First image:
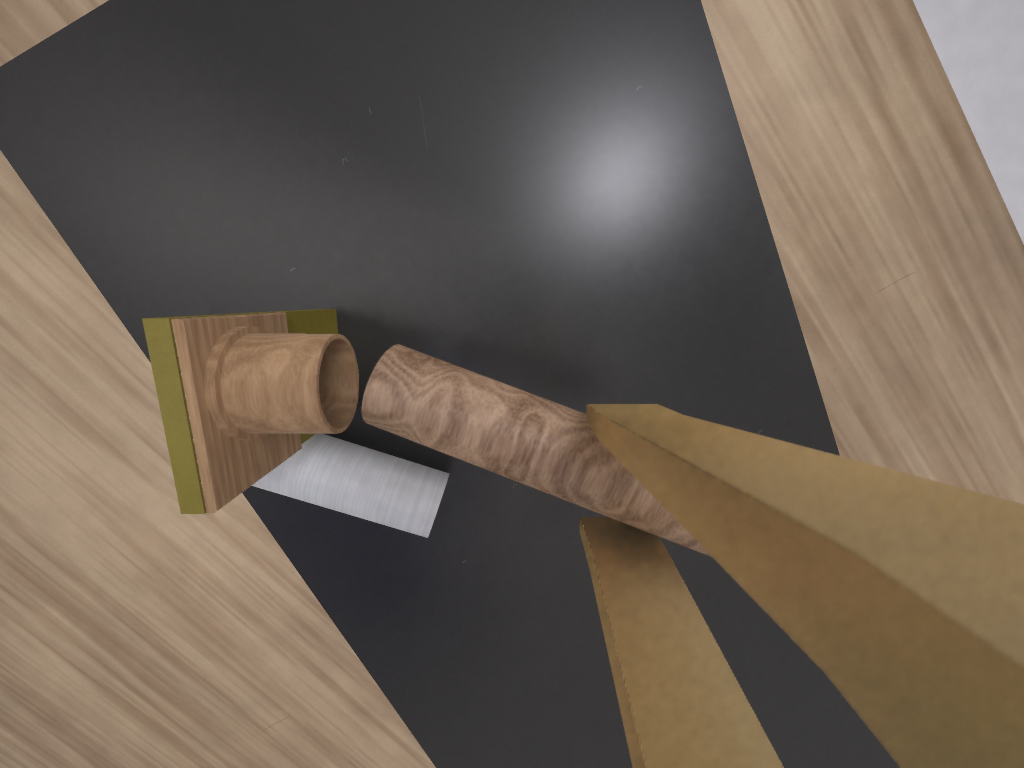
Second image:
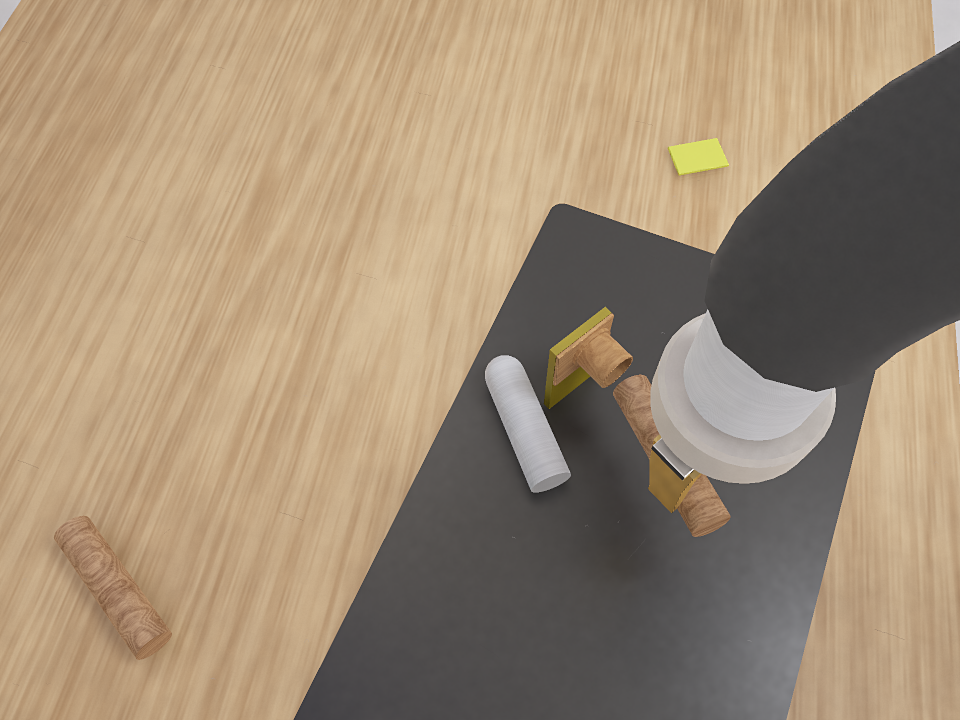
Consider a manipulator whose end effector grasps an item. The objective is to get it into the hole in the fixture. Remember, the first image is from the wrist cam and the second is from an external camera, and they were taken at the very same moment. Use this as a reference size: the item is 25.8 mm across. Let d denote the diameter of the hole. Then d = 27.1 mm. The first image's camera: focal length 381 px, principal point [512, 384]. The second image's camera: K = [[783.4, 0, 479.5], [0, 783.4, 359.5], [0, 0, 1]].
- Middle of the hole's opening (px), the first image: [340, 383]
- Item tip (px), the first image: [385, 384]
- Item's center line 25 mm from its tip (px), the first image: [461, 413]
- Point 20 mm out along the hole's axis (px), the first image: [407, 383]
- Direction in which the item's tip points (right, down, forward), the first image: [-0.94, -0.35, 0.06]
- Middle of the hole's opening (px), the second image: [617, 372]
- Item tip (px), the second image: [630, 386]
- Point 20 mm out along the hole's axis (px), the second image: [638, 392]
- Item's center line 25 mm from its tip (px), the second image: [647, 415]
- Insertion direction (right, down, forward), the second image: [-0.64, -0.68, 0.36]
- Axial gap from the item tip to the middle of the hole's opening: 13.1 mm
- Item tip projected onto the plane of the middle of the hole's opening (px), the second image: [616, 373]
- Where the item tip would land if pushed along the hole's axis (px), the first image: [342, 383]
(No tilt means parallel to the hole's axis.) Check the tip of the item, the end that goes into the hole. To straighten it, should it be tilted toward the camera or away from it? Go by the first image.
Toward the camera
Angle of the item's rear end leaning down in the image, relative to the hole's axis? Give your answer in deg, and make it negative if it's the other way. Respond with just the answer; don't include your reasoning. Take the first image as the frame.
+20
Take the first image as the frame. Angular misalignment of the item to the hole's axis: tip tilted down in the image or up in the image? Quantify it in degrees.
20° up
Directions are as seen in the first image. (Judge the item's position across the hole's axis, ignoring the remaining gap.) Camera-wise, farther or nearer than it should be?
Farther
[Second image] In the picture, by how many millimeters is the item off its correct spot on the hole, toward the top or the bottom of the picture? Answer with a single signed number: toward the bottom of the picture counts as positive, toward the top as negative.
+0.8 mm
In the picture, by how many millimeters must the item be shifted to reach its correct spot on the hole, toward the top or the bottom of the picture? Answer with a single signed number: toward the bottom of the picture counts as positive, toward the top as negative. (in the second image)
-0.8 mm
